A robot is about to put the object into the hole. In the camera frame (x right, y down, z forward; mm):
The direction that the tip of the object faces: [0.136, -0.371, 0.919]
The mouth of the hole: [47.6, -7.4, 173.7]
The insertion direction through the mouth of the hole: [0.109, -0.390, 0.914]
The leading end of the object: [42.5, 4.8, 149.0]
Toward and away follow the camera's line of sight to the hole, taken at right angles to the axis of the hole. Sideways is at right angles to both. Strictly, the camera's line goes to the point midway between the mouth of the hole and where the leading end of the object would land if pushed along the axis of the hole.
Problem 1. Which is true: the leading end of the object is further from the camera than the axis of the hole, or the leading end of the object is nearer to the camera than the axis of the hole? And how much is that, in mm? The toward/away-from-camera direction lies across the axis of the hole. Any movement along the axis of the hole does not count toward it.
0.5 mm further
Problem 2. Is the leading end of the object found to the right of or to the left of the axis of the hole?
Left
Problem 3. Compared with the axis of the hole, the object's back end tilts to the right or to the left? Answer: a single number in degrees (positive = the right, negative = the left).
-1
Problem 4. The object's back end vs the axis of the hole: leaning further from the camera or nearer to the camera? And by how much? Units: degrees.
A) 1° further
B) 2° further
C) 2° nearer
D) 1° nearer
C
